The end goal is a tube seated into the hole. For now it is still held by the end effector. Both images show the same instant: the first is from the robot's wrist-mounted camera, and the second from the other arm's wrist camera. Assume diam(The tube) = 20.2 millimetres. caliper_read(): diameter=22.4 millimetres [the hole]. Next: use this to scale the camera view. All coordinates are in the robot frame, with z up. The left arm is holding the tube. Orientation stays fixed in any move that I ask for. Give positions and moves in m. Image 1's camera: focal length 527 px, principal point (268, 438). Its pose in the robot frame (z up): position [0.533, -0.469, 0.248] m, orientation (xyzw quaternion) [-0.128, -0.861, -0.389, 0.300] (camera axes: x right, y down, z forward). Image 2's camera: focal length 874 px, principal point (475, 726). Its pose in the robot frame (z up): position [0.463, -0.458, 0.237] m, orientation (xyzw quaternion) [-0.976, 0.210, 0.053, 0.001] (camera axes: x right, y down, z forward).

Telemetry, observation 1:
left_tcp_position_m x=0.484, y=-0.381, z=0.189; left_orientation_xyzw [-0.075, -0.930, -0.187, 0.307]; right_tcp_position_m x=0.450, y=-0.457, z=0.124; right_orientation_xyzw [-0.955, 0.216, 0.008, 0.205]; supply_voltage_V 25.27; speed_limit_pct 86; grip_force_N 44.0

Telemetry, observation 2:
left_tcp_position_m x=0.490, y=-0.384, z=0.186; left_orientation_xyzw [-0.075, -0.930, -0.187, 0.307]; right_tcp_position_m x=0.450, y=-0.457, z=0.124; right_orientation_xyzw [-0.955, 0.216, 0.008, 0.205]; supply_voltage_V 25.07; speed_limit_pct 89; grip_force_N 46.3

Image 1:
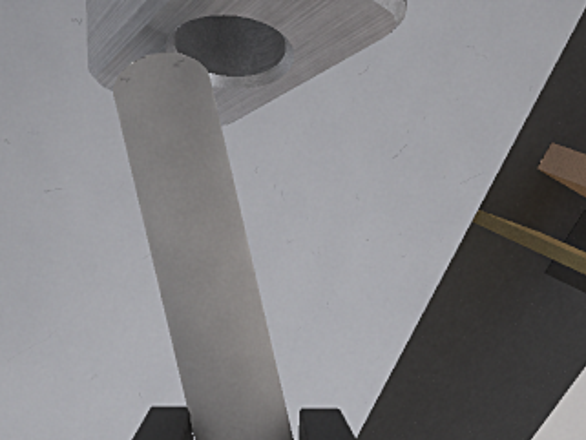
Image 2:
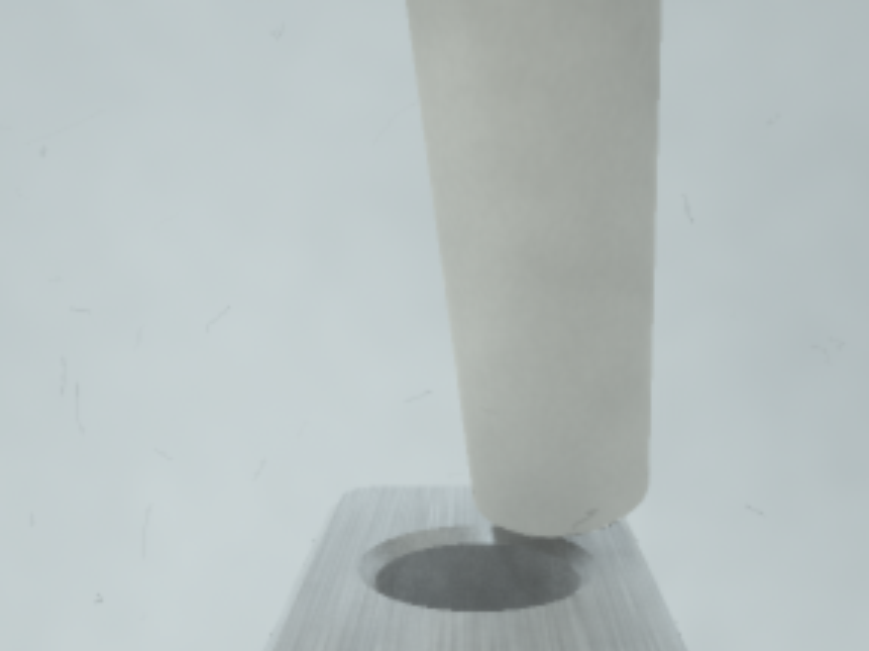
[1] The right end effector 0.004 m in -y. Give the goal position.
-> x=0.450, y=-0.461, z=0.124
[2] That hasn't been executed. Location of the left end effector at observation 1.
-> x=0.484, y=-0.381, z=0.189
